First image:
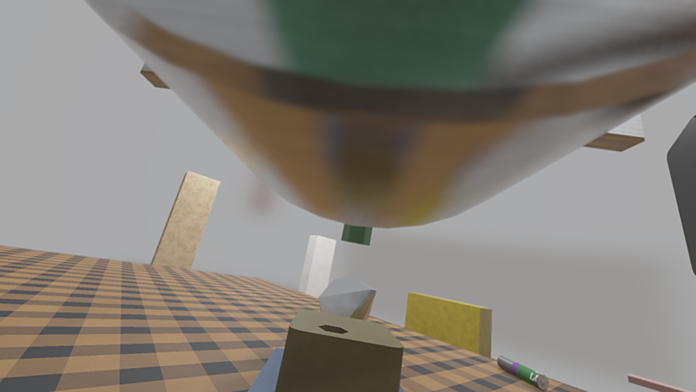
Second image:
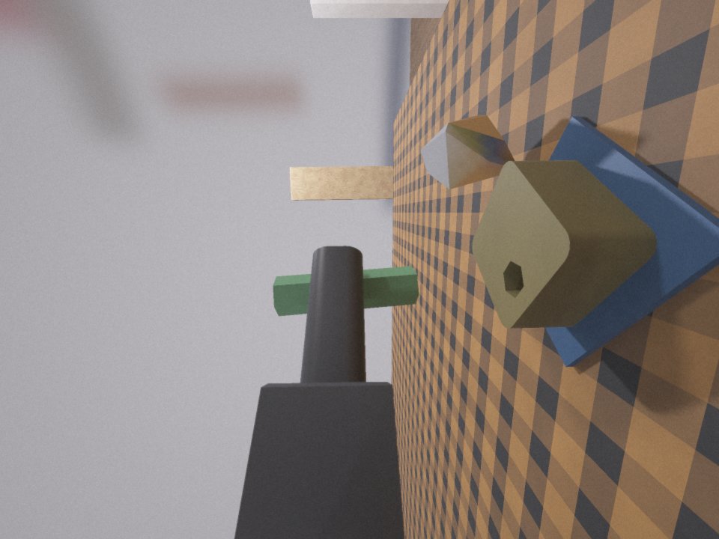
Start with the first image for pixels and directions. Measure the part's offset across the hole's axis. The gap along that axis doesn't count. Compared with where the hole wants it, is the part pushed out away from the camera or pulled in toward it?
Pulled in

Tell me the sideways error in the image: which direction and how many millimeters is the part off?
Right, 3.6 mm

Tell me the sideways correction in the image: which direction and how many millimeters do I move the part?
Left, 3.6 mm

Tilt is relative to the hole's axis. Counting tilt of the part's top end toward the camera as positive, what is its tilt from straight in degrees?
5°

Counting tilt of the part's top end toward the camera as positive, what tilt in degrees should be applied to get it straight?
-5°

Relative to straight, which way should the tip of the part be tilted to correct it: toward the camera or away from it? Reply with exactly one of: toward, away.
toward
